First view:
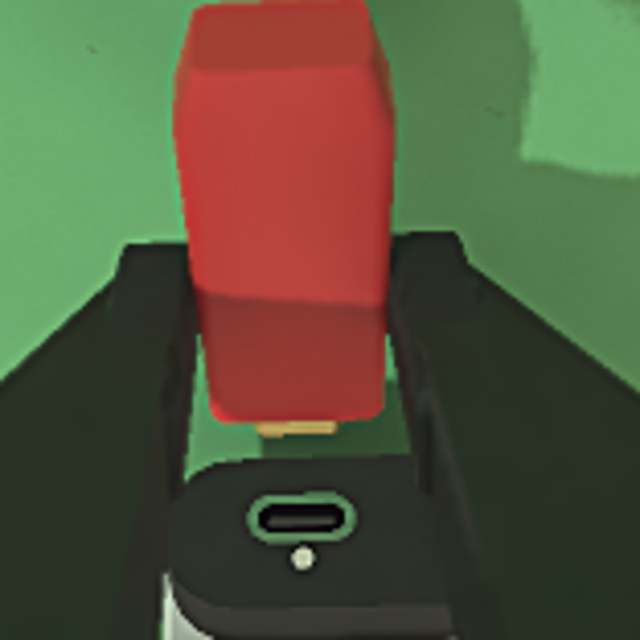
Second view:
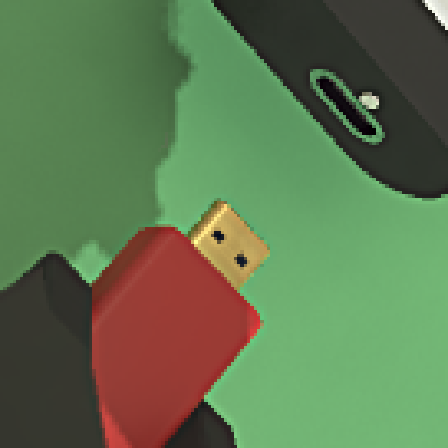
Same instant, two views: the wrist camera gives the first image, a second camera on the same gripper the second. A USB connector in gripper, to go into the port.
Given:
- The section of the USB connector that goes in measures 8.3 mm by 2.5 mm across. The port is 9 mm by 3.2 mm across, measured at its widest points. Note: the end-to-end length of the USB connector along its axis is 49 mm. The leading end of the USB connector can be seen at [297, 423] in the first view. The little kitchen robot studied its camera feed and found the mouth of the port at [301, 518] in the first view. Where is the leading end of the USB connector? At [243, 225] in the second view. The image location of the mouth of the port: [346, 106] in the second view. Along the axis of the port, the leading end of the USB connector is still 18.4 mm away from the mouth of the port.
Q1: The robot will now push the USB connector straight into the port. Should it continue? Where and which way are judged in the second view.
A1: Yes. It's lined up and straight, so push it straight in.
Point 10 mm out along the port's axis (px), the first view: [299, 469]
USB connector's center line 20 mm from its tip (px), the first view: [291, 295]
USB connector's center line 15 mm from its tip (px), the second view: [154, 330]
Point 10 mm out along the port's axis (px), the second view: [291, 170]
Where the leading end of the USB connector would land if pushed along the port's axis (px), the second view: [345, 106]
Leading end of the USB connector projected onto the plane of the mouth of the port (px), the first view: [301, 517]
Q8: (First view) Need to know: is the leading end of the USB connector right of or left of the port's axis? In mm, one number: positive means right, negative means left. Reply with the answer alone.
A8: 0.0
